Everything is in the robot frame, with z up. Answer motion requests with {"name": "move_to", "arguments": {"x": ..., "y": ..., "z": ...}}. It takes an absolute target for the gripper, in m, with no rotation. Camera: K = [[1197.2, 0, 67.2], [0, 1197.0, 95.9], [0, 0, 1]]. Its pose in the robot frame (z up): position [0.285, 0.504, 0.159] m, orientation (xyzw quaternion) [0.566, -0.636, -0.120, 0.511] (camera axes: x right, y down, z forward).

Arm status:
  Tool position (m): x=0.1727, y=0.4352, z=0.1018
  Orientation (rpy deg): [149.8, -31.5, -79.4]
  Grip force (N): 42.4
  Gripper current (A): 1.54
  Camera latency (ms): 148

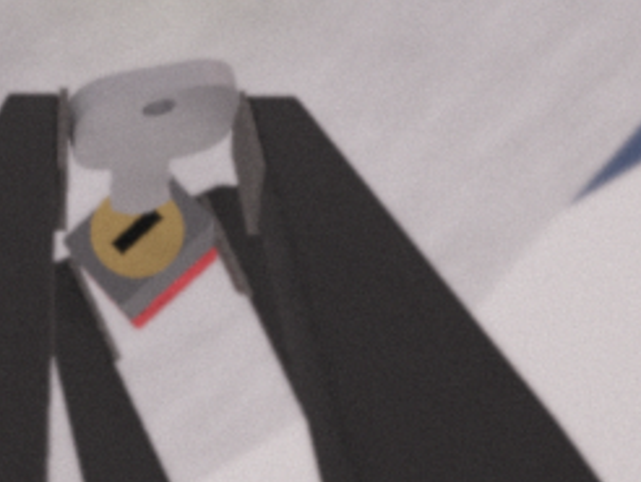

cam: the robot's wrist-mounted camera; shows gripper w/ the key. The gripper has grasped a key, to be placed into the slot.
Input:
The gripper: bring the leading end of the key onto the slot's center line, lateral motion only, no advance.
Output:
{"name": "move_to", "arguments": {"x": 0.1721, "y": 0.4366, "z": 0.1013}}

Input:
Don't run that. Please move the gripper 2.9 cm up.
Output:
{"name": "move_to", "arguments": {"x": 0.1727, "y": 0.4352, "z": 0.1308}}
